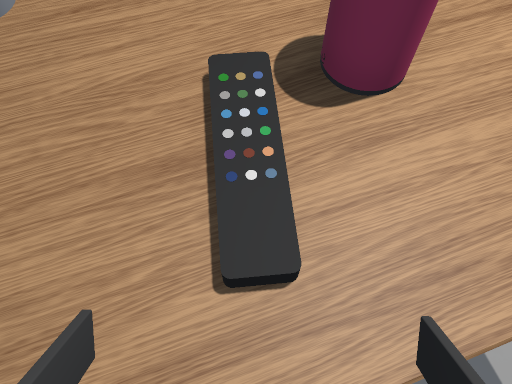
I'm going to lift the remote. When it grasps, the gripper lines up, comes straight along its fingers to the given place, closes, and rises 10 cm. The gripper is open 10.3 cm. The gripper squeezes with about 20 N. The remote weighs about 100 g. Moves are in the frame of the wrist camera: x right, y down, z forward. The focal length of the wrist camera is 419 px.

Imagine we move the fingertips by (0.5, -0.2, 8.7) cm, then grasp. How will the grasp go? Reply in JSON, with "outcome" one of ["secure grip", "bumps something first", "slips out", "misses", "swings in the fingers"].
{"outcome": "misses"}
